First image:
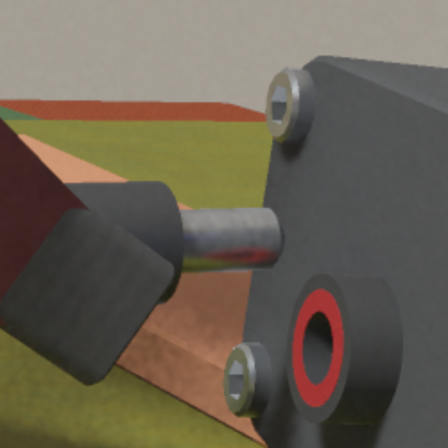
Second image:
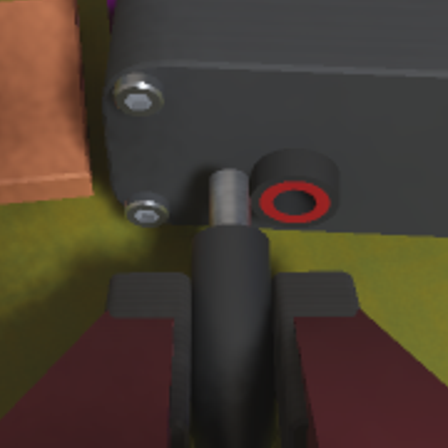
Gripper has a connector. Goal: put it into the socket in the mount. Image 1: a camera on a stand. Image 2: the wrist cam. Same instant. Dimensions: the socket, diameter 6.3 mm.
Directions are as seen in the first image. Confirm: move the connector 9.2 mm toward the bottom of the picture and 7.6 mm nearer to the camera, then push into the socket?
Not yet. Tilt the connector's tail end 5° toward the top of the picture and 3° further from the camera, pivoting on its tip. Then make that move, and slide it straight in.
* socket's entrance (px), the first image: (317, 348)
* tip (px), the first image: (274, 238)
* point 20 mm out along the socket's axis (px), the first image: (92, 338)
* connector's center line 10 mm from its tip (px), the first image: (169, 242)
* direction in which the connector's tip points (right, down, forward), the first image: [0.82, -0.01, 0.57]
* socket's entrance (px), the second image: (294, 202)
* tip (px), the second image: (228, 175)
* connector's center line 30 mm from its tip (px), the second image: (232, 374)
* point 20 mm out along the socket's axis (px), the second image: (292, 321)
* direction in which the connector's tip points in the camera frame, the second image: [0.00, -0.87, 0.49]
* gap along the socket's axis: 1.2 mm
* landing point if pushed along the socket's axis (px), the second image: (229, 168)
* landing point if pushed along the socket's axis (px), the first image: (287, 239)
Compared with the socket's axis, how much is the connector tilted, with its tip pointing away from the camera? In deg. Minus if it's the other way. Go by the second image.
-5
